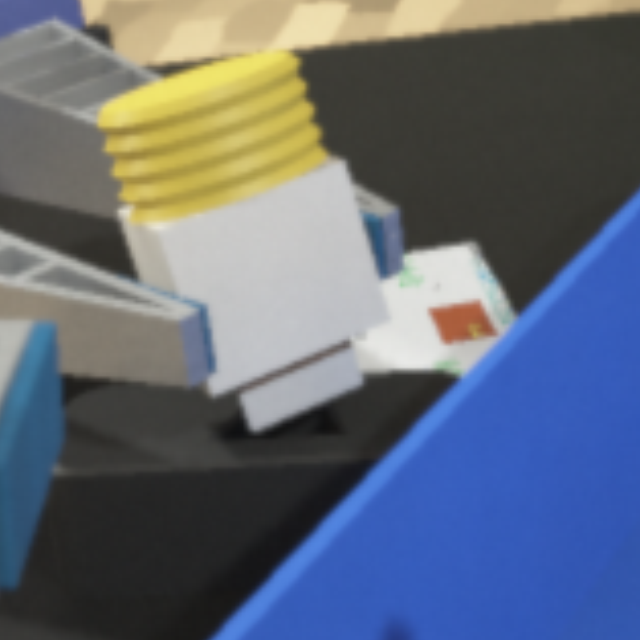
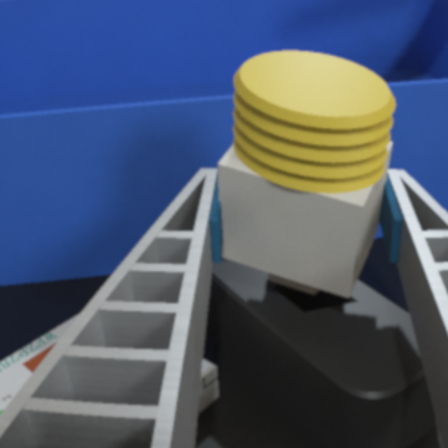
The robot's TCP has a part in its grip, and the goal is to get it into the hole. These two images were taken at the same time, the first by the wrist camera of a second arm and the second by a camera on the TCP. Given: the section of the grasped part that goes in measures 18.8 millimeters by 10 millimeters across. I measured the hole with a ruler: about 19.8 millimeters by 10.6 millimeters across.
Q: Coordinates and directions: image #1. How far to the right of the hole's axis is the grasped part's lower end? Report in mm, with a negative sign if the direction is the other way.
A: 2.7

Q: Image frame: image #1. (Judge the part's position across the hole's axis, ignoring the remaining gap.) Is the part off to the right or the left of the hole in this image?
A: The right

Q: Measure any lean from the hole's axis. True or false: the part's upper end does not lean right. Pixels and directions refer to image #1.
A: true

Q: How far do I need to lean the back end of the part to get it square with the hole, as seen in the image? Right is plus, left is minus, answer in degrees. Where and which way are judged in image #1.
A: 9°

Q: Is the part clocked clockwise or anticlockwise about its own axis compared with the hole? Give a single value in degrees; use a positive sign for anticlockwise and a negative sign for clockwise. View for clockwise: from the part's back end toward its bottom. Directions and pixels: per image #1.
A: 31

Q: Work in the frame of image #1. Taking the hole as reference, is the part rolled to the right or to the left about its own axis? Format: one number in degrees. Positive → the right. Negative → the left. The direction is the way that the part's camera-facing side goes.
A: 31

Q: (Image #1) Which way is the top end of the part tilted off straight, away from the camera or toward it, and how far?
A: Away from the camera, 8 degrees

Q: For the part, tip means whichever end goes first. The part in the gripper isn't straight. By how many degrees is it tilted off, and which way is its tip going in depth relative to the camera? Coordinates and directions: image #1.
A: 8°, tip toward the camera
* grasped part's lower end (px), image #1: (297, 400)
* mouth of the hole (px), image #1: (282, 418)
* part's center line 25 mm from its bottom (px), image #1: (250, 250)
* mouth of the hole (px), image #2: (306, 288)
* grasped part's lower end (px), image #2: (299, 273)
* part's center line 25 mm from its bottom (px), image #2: (305, 192)
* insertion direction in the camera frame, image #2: [-0.06, 0.92, 0.38]
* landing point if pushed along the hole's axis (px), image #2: (299, 283)
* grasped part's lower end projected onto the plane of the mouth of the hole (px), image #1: (299, 417)
